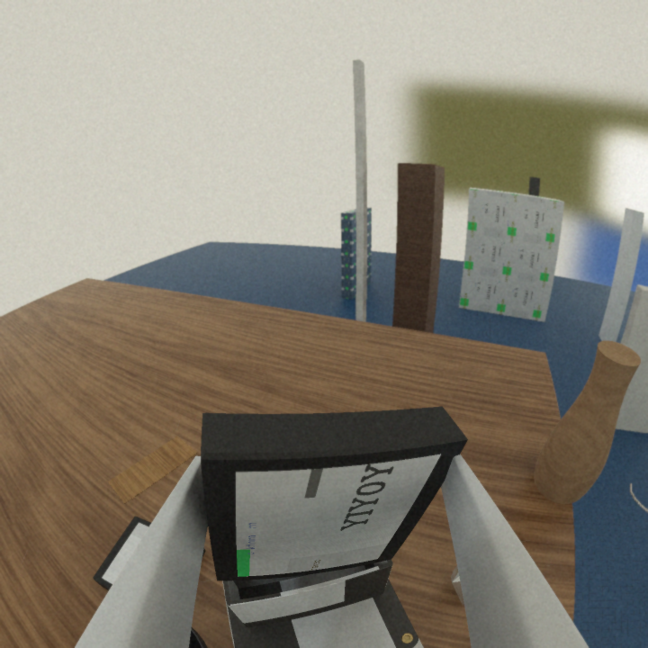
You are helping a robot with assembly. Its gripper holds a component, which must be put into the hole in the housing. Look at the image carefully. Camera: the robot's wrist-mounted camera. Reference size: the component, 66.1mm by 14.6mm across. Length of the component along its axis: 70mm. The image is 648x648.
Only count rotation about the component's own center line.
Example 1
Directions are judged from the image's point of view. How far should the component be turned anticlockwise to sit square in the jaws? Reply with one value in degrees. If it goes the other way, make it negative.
-14

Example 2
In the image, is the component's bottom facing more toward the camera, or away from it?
Away
